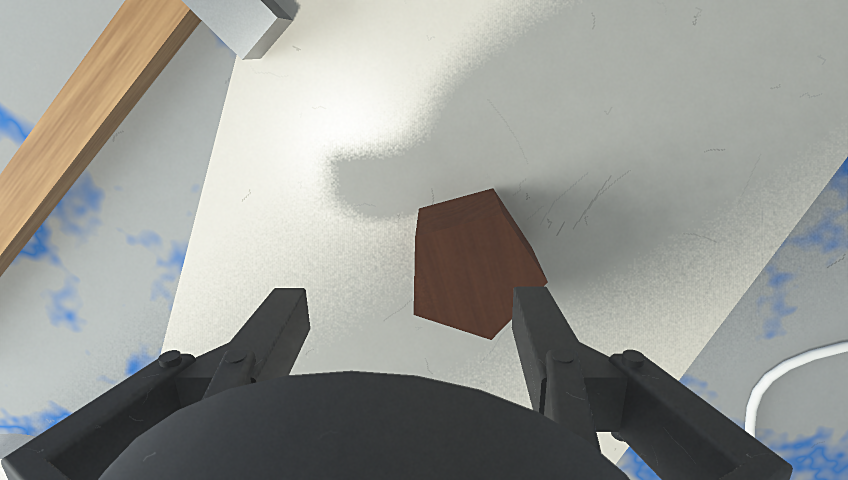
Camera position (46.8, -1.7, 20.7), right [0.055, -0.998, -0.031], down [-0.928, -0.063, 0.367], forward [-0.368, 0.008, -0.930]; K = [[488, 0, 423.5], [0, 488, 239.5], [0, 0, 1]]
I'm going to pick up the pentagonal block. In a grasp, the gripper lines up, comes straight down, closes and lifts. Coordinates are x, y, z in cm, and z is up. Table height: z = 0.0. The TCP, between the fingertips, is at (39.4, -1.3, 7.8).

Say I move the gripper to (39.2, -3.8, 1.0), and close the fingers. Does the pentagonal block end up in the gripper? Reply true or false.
true

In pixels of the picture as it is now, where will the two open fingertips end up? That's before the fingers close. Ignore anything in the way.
(404, 239) and (547, 238)

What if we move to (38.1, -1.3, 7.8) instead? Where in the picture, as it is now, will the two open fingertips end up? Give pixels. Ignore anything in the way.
(309, 346) and (507, 346)
